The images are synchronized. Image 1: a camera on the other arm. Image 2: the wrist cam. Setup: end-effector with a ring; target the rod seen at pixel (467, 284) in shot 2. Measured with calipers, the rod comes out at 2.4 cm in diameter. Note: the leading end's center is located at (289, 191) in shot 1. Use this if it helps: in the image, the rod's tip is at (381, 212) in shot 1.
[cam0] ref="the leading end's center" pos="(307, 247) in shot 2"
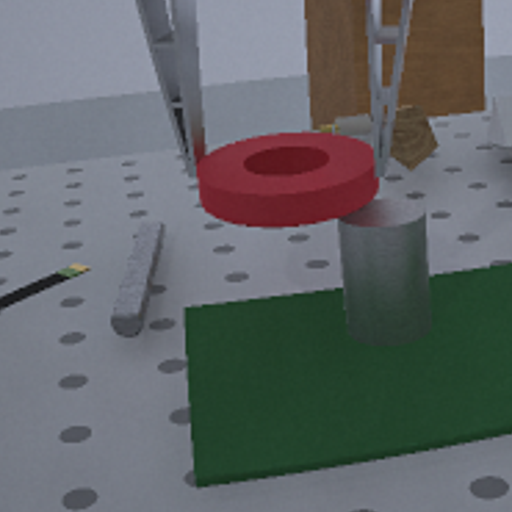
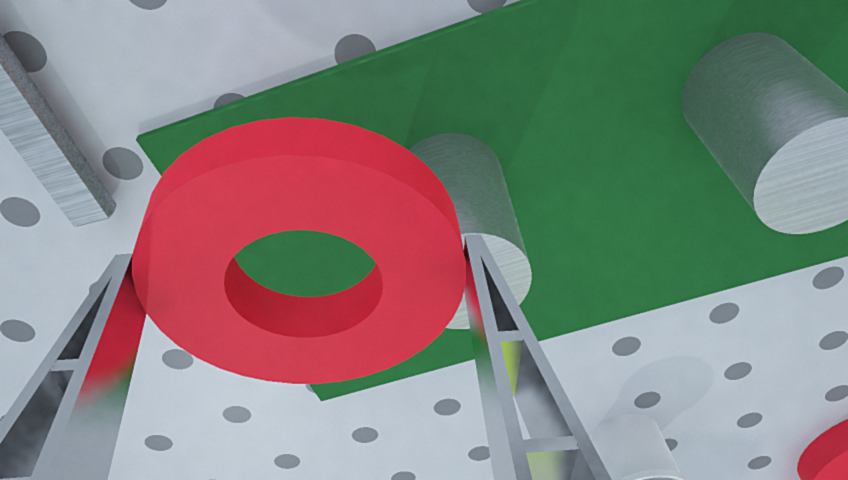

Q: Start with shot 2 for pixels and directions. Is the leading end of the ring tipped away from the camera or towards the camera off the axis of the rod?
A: Towards
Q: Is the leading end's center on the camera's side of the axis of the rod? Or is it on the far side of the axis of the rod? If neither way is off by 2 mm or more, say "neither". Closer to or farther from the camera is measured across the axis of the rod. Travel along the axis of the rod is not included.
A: Camera's side
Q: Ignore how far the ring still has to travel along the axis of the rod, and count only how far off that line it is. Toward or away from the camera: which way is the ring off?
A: Toward the camera
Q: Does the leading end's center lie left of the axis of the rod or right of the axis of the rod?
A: Left
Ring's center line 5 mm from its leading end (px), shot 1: (287, 175)
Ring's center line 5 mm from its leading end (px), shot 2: (305, 268)
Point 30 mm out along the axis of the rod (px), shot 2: (491, 419)
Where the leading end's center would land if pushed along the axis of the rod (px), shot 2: (307, 238)
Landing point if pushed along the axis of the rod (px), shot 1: (289, 199)
